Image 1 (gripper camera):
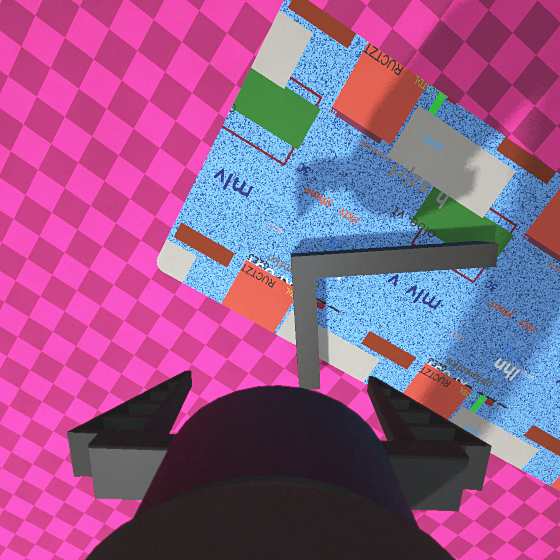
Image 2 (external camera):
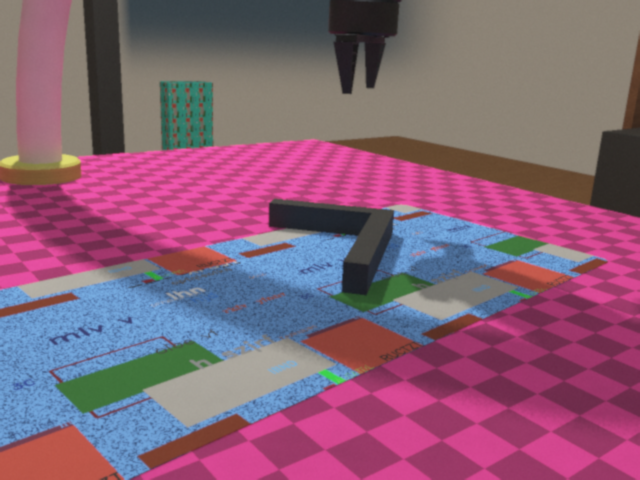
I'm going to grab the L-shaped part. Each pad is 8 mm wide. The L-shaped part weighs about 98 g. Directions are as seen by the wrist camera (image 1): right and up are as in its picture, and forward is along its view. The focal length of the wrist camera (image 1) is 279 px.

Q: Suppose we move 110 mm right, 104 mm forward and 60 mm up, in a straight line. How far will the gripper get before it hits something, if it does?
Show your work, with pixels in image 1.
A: Path of the gripper's tip: (279, 381) to (414, 261)
Height above the table: 128 mm to 13 mm
After 148 mm, a finger hits the L-shaped part at (461, 268).
Answer: About 148 mm

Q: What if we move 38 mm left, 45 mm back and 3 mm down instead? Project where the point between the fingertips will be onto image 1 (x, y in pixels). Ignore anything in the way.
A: (142, 450)

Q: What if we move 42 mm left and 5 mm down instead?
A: (184, 392)

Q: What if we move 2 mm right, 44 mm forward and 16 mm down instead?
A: (282, 381)
